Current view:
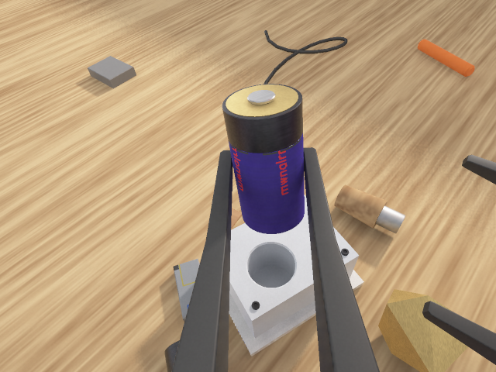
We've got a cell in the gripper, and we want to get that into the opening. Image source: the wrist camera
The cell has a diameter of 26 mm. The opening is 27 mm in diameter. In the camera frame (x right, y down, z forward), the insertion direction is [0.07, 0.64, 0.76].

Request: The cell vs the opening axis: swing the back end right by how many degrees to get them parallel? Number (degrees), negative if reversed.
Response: 4
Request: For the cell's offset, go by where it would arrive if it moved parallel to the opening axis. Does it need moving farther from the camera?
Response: Yes.
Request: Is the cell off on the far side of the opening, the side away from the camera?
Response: No
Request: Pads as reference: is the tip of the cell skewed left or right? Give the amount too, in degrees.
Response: Right, 3°
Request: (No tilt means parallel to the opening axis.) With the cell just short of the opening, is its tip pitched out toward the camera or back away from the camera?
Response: Out toward the camera
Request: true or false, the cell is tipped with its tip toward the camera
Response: true
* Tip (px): [273, 211]
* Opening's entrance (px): [271, 264]
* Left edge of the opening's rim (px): [247, 264]
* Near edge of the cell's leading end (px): [273, 234]
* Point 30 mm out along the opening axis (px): [270, 236]
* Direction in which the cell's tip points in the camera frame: [0.12, 0.77, 0.62]
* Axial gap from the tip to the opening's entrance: 57 mm
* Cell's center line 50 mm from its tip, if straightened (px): [271, 114]
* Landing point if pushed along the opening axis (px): [273, 271]
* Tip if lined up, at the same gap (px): [269, 202]
